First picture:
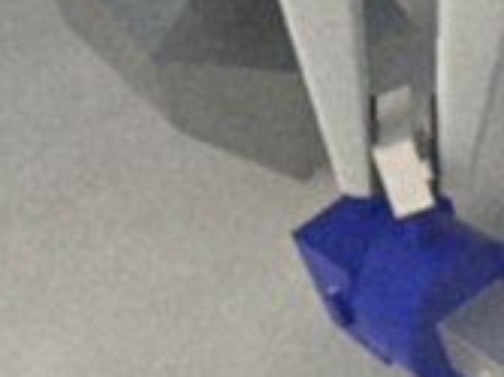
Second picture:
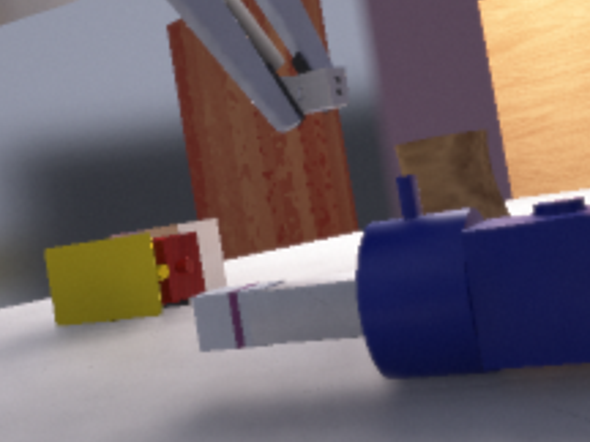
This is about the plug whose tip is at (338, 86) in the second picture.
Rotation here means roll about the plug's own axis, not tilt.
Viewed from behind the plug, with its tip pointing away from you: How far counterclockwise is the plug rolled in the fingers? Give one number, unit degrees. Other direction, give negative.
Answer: 18.1
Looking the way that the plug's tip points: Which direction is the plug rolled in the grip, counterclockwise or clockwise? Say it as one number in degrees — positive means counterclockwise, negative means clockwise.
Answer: 18.1
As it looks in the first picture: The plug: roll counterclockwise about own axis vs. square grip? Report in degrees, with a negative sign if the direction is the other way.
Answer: 18.1
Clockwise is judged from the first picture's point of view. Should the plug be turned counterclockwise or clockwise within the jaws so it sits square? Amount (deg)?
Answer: 18.1 degrees clockwise
